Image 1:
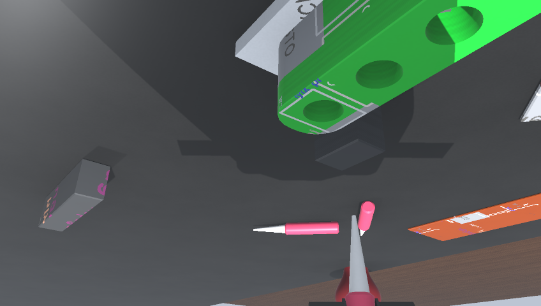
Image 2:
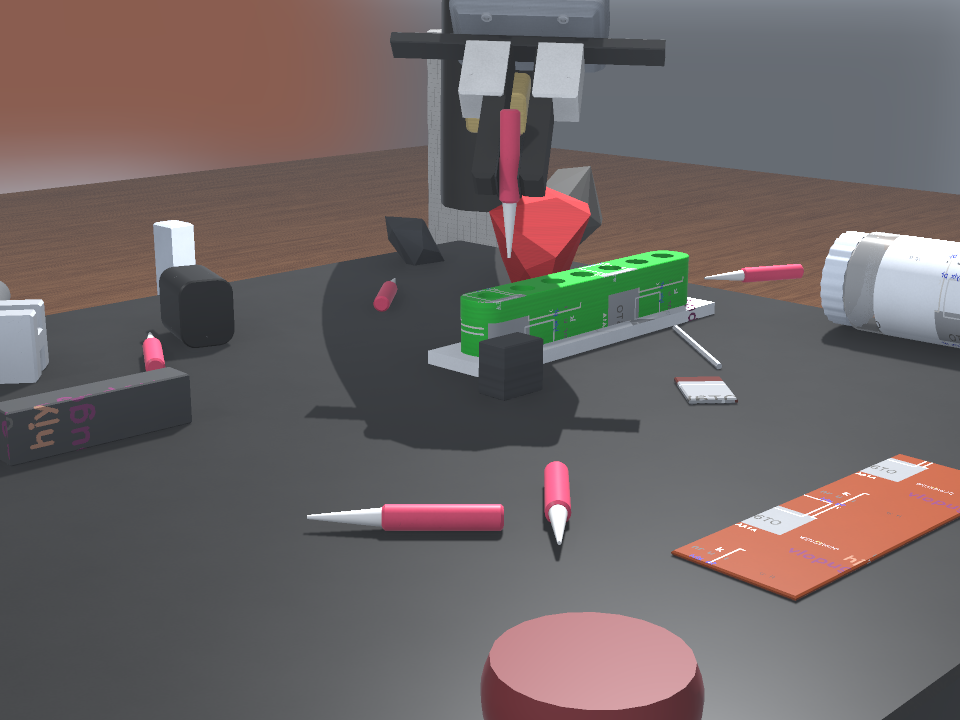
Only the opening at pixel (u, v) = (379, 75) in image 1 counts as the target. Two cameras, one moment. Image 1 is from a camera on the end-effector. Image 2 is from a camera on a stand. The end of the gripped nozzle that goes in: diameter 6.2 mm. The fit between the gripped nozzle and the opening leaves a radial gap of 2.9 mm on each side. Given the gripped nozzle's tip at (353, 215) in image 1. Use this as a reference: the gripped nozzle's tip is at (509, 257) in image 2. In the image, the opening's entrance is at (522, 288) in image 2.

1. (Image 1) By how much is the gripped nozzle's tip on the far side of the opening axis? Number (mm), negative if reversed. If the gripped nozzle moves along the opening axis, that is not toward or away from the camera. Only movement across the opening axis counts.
42.7

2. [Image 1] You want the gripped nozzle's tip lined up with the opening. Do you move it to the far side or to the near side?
Near side

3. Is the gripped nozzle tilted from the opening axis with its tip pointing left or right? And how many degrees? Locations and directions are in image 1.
0°

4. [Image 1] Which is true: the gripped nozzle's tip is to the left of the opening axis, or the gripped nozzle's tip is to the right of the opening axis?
Left

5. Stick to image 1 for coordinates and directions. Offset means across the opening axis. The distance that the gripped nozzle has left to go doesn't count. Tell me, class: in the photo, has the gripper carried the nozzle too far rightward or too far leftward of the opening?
It has carried it too far leftward.

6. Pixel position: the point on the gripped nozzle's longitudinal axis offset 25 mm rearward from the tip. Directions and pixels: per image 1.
(359, 295)

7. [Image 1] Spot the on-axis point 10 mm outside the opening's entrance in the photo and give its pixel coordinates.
(383, 107)

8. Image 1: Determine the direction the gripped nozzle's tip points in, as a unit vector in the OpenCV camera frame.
[0.02, -0.89, 0.46]

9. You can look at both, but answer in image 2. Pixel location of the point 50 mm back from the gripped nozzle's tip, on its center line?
(509, 142)

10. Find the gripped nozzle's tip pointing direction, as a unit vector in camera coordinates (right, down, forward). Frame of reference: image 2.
[0.00, 0.96, 0.27]

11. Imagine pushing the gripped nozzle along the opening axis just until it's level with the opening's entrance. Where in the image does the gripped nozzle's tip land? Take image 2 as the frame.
(508, 309)

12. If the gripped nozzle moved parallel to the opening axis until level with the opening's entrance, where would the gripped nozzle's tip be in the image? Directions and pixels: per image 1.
(349, 152)
